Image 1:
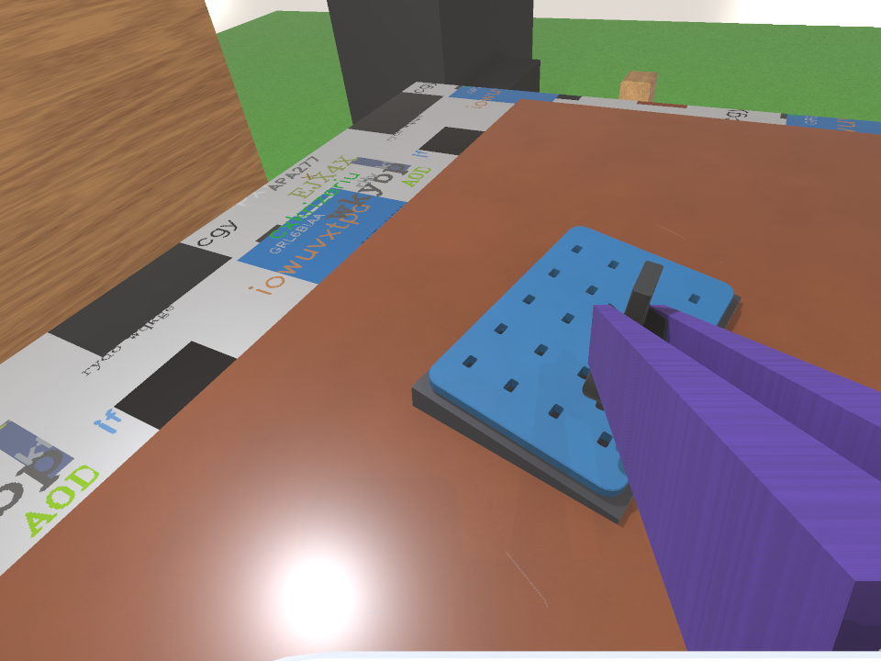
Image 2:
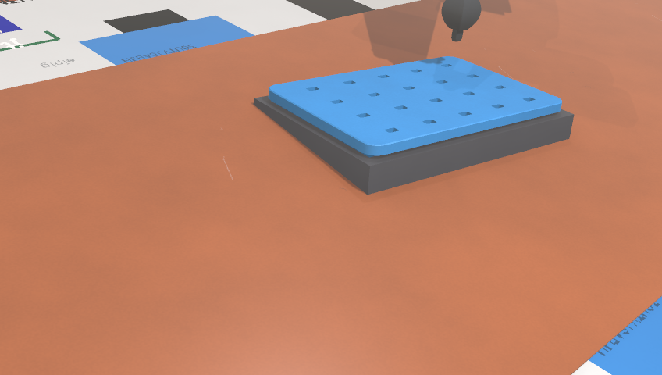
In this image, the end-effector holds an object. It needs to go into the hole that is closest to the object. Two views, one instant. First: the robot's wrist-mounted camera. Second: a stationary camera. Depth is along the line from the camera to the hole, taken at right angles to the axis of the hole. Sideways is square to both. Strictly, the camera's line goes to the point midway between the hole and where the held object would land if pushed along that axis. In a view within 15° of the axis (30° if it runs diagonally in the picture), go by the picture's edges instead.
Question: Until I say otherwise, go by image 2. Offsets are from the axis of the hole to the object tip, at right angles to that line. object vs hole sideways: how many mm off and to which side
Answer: 2.9 mm, right
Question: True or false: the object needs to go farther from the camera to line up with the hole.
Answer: True
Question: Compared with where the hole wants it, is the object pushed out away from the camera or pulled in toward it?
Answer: Pulled in
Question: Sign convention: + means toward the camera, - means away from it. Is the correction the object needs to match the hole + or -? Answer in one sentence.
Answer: The correction is -.
